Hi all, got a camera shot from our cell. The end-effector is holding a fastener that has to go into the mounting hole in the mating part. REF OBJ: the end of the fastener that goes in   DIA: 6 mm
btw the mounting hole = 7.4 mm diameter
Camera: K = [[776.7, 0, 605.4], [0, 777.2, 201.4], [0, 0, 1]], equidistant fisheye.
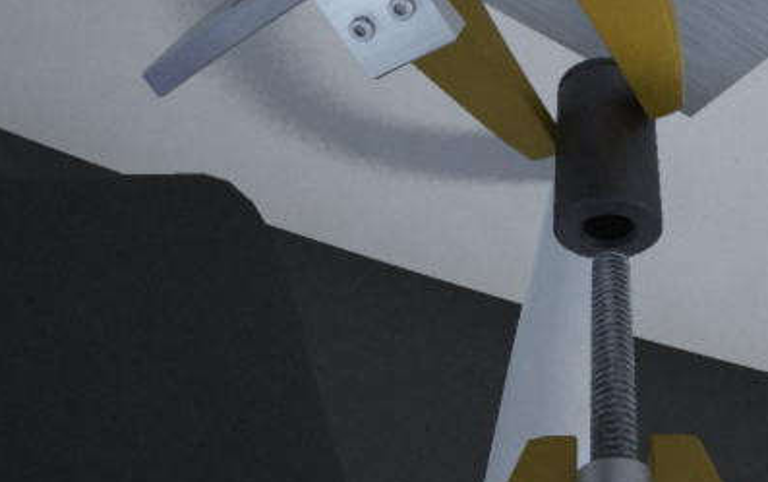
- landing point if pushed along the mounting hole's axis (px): [610, 250]
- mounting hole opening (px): [608, 231]
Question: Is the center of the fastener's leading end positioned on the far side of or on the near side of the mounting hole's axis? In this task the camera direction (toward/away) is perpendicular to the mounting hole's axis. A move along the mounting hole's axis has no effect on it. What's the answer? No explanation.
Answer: far side
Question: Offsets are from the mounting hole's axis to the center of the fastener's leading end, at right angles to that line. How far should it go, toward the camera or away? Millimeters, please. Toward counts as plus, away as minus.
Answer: +5.0 mm
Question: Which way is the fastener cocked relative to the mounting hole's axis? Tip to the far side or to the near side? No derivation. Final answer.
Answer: far side
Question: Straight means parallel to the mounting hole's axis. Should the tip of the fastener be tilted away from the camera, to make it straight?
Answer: No
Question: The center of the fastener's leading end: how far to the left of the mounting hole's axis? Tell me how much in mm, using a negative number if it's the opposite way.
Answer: -0.3
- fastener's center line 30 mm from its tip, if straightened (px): [615, 454]
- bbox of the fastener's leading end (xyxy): [591, 249, 629, 277]
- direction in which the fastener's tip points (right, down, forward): [-0.01, -0.63, 0.77]
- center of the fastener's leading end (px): [610, 263]
